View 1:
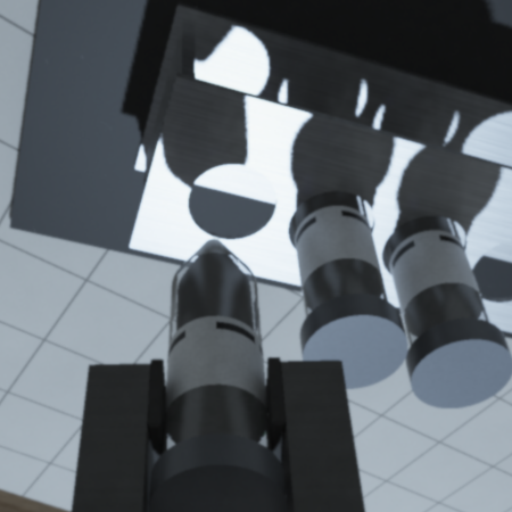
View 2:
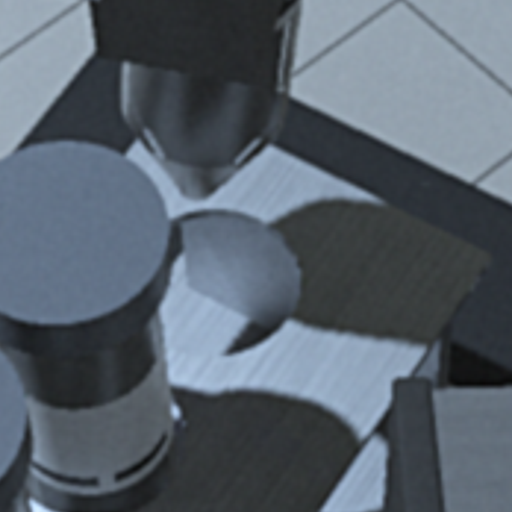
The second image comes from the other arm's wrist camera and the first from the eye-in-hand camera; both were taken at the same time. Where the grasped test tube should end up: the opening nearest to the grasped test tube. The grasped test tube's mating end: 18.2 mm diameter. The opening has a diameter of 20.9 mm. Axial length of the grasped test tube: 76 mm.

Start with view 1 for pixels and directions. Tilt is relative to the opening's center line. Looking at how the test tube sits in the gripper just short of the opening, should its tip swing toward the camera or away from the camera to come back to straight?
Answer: Its tip should swing 6° toward the camera.

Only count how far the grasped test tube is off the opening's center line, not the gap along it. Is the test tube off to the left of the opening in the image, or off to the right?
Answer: It's off to the left.

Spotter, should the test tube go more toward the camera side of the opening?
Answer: Yes

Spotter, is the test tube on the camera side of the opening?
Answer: No

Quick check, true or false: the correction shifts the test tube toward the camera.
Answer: True
